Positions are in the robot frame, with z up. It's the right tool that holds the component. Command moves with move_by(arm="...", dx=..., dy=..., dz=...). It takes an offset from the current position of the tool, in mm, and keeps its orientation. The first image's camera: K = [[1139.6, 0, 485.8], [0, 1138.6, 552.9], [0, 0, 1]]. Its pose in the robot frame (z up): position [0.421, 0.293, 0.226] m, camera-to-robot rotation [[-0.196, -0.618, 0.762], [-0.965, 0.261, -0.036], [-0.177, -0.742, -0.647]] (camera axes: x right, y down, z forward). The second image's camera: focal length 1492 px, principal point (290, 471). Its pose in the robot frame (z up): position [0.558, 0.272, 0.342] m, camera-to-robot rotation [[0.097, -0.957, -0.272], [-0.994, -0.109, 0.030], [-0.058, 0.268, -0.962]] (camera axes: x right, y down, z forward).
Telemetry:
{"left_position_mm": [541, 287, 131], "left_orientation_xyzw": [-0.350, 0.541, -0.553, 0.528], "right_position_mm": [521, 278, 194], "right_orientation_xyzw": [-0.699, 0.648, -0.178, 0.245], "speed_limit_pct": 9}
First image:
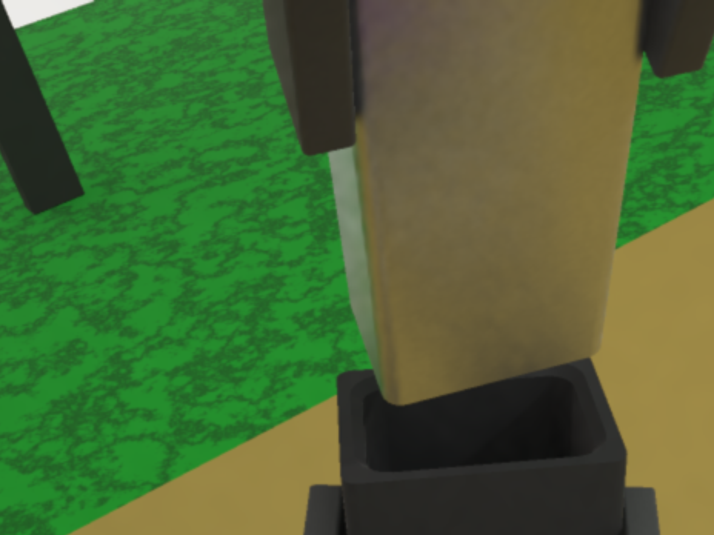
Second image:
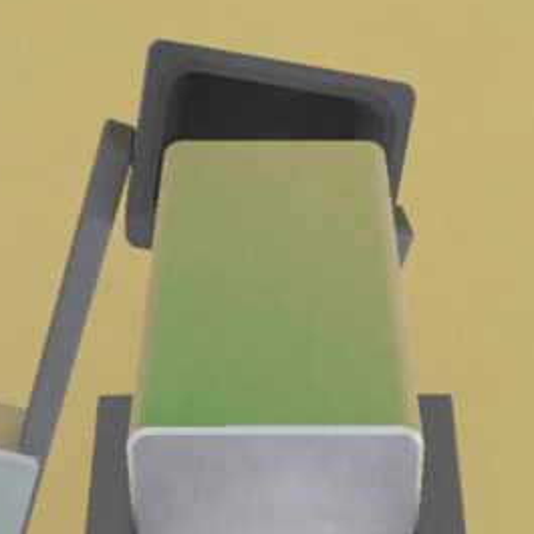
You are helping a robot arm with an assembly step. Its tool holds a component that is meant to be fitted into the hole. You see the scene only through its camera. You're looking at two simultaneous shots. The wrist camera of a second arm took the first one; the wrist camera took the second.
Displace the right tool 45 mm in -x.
move_by(arm="right", dx=-45, dy=0, dz=0)
